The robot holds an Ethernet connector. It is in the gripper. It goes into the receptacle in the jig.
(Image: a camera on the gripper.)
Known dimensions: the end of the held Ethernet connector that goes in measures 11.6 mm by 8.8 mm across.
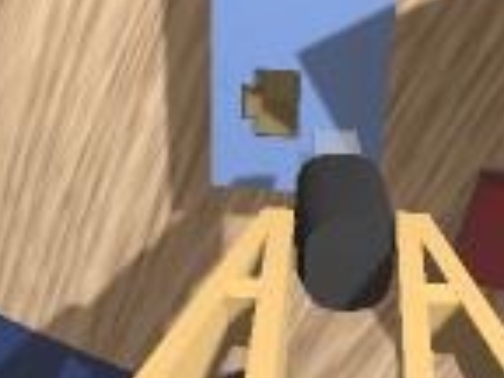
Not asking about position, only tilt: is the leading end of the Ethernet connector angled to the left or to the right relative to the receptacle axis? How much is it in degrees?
Left, 2°
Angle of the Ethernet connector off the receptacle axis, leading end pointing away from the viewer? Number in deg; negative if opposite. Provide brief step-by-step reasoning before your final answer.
Leading end at (334, 166)
30 mm back along its center line: (344, 242)
If it were straight, that would be at (328, 282)
The difference has a component of 38.3 px toward the viewer
At about 6.37 px/mm, that's 38.3 / 6.37 = 6.0 mm
Its back end leans asin(6.0 / 30) = 12° that way, so its leading end points away from the viewer
So: 12
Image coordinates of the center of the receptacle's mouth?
(276, 103)
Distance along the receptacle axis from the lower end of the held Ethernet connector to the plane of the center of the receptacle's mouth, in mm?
19.9 mm
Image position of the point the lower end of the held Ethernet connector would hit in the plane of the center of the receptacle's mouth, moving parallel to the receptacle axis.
(337, 111)
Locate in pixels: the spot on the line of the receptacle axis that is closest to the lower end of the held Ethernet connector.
(265, 157)
